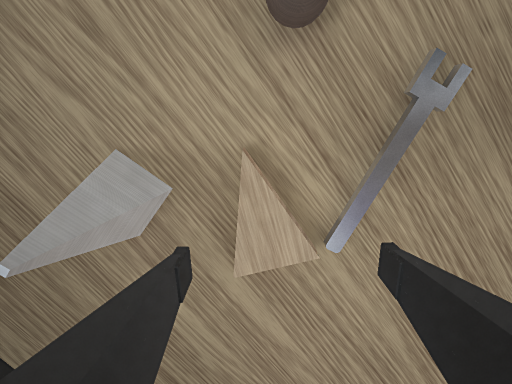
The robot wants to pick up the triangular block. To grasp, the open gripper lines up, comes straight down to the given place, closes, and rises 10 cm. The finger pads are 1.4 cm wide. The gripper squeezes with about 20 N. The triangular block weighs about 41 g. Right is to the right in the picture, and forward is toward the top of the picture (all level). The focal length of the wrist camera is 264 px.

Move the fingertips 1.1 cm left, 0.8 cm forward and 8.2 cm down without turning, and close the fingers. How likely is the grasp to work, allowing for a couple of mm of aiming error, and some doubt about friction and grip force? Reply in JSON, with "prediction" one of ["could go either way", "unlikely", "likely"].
{"prediction": "could go either way"}

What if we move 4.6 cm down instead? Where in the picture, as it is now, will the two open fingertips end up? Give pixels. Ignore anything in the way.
(209, 222) and (346, 220)
